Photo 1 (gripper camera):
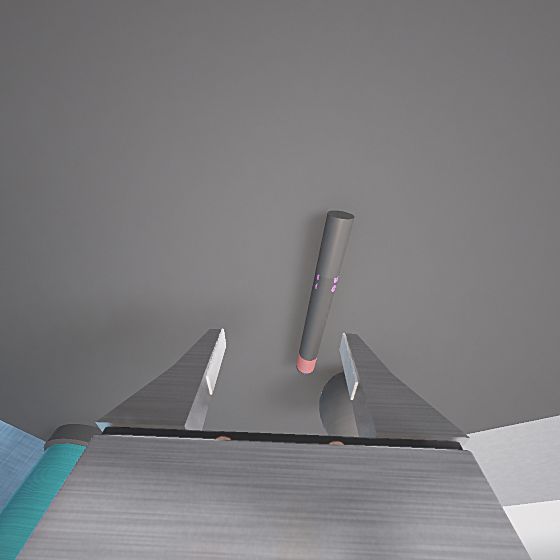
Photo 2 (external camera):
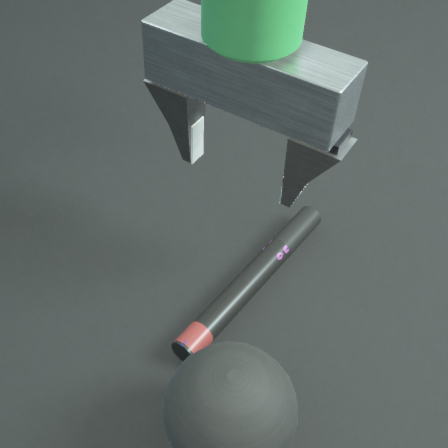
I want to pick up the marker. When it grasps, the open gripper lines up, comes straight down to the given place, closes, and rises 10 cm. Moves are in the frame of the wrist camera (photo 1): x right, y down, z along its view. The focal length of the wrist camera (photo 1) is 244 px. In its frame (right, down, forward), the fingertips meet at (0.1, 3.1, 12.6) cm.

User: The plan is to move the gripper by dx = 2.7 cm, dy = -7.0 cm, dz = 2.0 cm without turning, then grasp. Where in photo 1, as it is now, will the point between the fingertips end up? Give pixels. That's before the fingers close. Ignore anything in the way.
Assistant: (327, 214)

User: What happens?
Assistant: It's held firmly, and lifts cleanly.

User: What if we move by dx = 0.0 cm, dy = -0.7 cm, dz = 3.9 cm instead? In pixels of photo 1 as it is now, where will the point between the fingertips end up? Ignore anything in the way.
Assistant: (282, 314)

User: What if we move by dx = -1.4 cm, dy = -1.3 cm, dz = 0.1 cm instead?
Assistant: (255, 314)

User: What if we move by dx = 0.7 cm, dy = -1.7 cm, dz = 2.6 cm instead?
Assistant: (294, 301)

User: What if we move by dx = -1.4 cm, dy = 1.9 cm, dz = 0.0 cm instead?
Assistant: (254, 375)

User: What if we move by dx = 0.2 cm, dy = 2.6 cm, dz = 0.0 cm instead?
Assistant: (286, 389)

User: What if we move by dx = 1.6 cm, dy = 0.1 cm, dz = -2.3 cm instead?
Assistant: (321, 354)

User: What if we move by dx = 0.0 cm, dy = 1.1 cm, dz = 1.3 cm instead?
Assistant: (282, 352)
